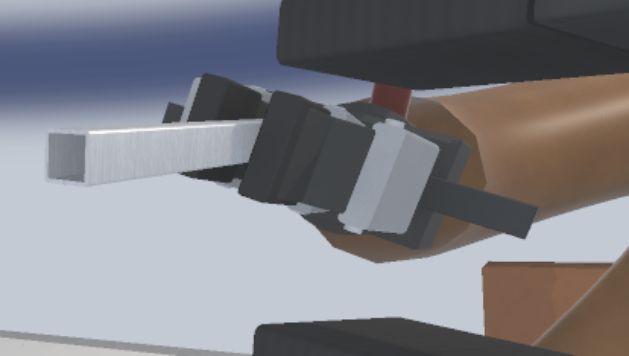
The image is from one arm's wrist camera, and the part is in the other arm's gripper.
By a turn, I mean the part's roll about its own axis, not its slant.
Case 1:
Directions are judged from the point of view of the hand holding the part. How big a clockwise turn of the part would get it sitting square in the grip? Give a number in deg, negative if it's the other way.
-13
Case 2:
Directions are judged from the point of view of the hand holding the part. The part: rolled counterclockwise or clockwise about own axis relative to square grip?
clockwise
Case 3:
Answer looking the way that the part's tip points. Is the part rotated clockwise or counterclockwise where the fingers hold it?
clockwise
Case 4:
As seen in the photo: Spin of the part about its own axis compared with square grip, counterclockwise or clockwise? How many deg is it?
counterclockwise, 13 deg
